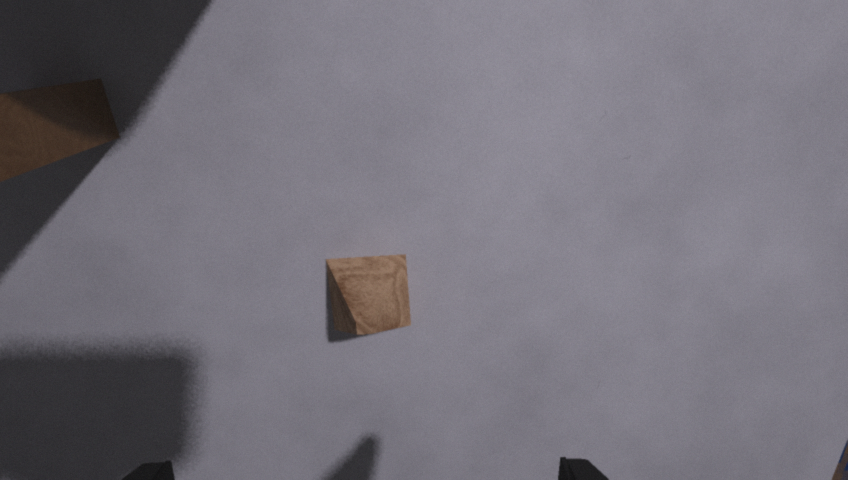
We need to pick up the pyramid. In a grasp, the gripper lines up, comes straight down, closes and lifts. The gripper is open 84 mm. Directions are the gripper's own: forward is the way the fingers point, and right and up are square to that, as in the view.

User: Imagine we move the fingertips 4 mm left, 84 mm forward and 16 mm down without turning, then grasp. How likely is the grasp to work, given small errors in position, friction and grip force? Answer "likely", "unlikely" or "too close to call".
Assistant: too close to call

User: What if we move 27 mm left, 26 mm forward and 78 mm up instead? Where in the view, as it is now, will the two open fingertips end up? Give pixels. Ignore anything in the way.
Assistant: (40, 92) and (434, 93)

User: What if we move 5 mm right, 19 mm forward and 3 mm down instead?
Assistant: (226, 426) and (559, 423)

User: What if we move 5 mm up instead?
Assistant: (170, 452) and (560, 449)
